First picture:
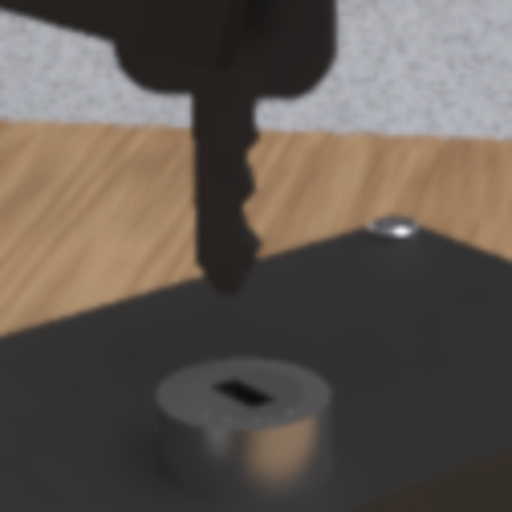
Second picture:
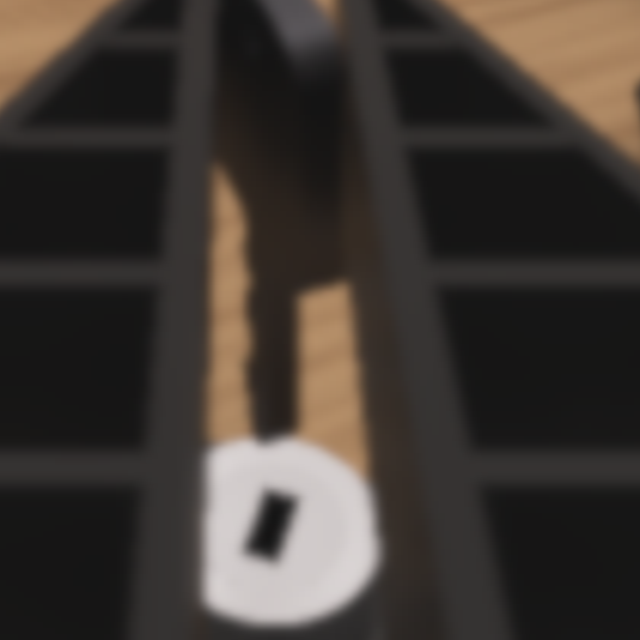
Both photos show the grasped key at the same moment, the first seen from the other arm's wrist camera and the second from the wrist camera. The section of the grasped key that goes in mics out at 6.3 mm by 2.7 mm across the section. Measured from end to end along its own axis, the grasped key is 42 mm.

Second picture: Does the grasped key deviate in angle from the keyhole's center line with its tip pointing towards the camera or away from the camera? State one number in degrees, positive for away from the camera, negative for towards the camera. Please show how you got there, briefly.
If it were straight, the grasped key would be seen about 46° from end-on
It's seen about 45° from end-on
Its top leans 46 - 45 = 1° towards the camera, so its tip points away from the camera
Final answer: 1

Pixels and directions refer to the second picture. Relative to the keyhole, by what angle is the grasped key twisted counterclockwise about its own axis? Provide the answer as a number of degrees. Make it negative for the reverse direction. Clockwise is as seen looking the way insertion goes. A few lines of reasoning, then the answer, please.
Across its tip, its midline runs from (253, 439) to (286, 430)
Matched to the keyhole, that would run from (253, 430) to (286, 438)
So it's rolled about 36° counterclockwise
Final answer: 36

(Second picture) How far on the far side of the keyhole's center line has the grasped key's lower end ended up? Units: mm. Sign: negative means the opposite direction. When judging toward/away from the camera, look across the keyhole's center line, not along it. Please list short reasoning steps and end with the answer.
The second picture: tip at (270, 434), keyhole at (271, 525)
The first picture: tip at (230, 290), keyhole at (243, 393)
Let g be the gap along the axis, d the offset away from the second picture's camera, and s the offset to the right in the second picture
s ≈ -0.3 mm
In the second picture it looks 6.0 mm out along the axis: 0.69 g + 0.73 d = 6.0
In the first picture it looks 9.9 mm out along the axis: 0.92 g - 0.25 d - 0.32 s = 9.9
Solving: g = 10.3 mm, d = -1.5 mm
Final answer: -1.5

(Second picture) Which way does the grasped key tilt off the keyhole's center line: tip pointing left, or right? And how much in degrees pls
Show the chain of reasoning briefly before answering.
Tip at (270, 434)
30 mm back along its center line: (271, 108)
If it were straight, that would be at (281, 104)
The difference has a component of 9.4 px left
At about 13.51 px/mm, that's 9.4 / 13.51 = 0.7 mm
Its top leans asin(0.7 / 30) = 1° that way, so its tip points right
Final answer: right, 1 deg

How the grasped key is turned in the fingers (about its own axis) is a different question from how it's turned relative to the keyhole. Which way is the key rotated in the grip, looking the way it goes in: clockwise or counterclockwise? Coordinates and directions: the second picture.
counterclockwise

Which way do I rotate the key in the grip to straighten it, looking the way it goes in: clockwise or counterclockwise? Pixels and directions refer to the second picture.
clockwise

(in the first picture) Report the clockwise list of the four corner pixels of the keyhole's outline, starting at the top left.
(209, 387), (234, 378), (277, 400), (251, 409)

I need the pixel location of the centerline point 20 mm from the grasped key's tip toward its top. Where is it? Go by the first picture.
(225, 93)

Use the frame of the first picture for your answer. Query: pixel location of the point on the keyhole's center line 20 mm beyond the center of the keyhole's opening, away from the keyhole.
(237, 200)

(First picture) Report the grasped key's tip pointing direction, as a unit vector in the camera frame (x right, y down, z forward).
[0.04, 0.98, 0.18]

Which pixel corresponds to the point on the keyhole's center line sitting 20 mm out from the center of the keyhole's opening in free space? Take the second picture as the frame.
(278, 317)

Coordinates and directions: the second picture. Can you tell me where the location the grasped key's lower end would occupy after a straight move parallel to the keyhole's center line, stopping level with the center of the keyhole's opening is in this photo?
(266, 540)

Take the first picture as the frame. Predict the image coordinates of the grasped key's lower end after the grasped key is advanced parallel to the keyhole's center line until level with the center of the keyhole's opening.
(233, 388)
